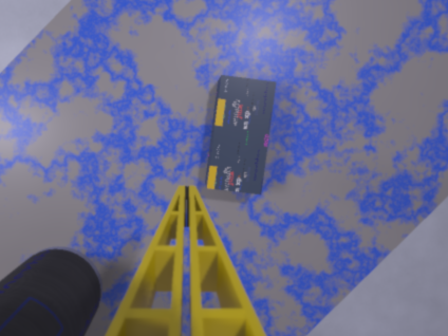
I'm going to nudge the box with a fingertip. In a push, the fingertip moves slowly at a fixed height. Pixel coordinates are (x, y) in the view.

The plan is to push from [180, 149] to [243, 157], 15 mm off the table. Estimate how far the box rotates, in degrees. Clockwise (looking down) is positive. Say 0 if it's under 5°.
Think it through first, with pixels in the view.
In the view, it goes mostly right.
The center of mass is at [238, 135].
The push's line passes below the center of mass.
Pushing right, below the center of mass, turns it counterclockwise.
Answer: -31
